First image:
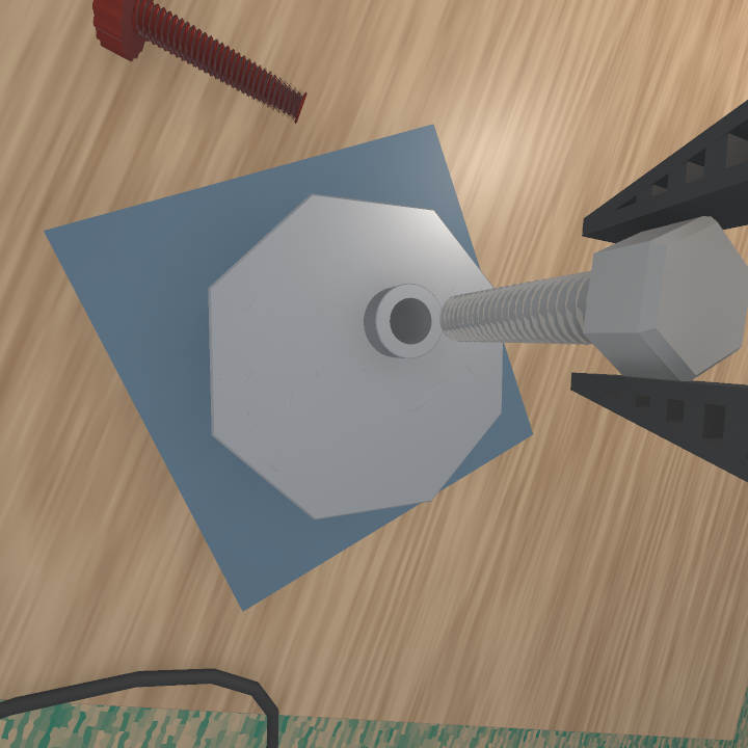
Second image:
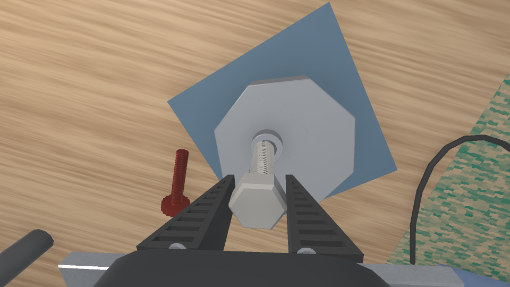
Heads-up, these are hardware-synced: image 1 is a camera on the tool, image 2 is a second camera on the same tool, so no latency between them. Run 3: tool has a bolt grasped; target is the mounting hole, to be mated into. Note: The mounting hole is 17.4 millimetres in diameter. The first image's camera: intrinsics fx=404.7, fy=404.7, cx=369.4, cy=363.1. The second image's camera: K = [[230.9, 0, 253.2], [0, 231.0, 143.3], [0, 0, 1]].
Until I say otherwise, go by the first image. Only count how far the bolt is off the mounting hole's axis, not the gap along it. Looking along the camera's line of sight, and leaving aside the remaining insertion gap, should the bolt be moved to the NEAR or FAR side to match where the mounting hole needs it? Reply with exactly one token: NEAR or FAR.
NEAR
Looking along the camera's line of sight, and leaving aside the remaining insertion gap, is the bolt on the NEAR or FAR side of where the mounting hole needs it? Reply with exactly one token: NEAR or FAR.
FAR
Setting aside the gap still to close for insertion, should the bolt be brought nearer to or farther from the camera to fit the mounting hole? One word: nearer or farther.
nearer
